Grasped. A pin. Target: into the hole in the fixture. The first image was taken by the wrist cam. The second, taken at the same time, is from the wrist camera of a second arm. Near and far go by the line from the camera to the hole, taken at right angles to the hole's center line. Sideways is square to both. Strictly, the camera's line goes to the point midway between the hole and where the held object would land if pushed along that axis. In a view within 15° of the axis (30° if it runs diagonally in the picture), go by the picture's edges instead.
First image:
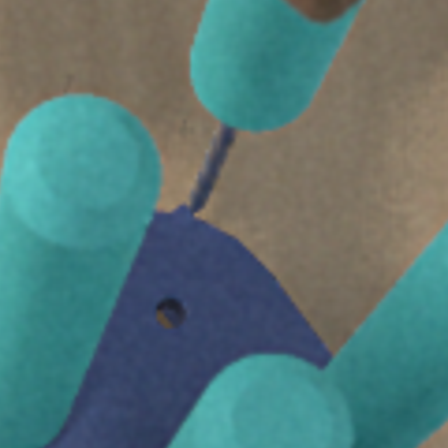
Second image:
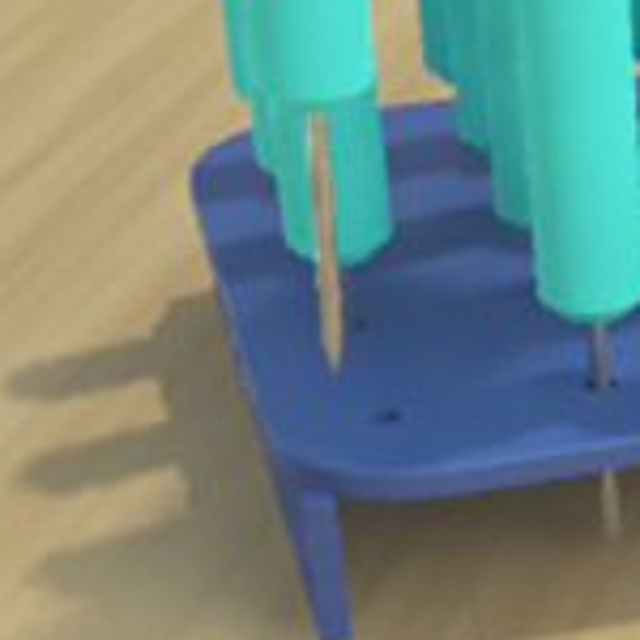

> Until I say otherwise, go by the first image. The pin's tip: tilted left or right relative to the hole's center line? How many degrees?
right, 0.9°
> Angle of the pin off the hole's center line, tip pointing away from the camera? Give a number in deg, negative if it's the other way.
2.0
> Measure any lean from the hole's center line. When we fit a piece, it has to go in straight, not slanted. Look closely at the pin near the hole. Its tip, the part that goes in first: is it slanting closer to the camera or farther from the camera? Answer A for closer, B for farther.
B
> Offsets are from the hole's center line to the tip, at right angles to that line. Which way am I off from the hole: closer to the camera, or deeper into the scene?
Deeper into the scene.
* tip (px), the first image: (192, 212)
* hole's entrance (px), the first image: (171, 313)
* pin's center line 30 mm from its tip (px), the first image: (256, 63)
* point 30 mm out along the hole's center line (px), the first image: (238, 184)
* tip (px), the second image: (335, 370)
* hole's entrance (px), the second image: (383, 415)
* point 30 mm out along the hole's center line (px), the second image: (351, 131)
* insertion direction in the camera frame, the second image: [0.00, 0.87, 0.50]
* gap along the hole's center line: 8.3 mm
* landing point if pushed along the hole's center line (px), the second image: (345, 447)
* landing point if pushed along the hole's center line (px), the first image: (175, 247)
